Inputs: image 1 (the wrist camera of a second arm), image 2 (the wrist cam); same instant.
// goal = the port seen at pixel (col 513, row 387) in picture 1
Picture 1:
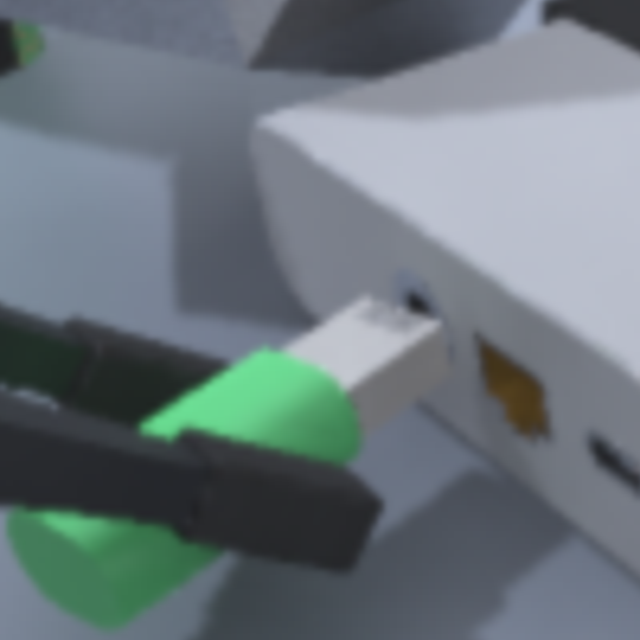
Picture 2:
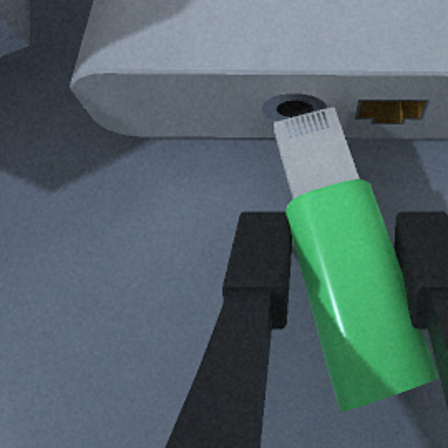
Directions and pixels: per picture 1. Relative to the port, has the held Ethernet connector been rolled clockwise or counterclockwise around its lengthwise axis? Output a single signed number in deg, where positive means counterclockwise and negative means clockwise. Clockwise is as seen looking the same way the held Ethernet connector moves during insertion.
1
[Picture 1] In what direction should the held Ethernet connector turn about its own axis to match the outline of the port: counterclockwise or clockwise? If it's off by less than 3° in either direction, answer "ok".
ok
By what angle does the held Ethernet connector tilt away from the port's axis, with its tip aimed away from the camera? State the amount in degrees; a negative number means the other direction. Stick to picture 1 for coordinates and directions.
13
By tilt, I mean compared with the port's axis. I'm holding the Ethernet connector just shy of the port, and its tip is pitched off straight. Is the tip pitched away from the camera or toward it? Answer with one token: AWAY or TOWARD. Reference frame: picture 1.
AWAY
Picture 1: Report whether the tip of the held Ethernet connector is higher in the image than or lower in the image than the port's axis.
higher
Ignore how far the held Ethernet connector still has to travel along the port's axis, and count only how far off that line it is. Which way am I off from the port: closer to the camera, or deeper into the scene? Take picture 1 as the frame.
Deeper into the scene.
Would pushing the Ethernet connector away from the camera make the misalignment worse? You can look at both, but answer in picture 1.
Yes
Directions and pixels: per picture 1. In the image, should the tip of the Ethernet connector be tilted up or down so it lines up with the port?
down
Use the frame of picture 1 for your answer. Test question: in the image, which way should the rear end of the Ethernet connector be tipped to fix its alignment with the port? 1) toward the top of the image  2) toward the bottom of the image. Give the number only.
1
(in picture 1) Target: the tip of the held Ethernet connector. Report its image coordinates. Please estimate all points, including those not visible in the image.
(410, 334)
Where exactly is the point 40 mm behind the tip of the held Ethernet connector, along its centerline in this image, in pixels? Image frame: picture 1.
(113, 537)
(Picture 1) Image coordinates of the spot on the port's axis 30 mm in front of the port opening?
(247, 510)
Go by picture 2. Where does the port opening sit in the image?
(391, 109)
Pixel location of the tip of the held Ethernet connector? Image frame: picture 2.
(304, 121)
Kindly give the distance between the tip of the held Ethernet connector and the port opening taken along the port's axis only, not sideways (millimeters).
2.7 mm
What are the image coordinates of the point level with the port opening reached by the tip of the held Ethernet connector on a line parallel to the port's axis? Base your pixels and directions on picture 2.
(304, 108)
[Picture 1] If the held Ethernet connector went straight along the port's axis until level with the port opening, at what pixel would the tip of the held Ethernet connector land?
(431, 325)
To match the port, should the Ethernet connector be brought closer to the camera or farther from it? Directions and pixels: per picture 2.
Farther
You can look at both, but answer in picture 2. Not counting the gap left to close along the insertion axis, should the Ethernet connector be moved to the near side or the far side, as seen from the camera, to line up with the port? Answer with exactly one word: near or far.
far
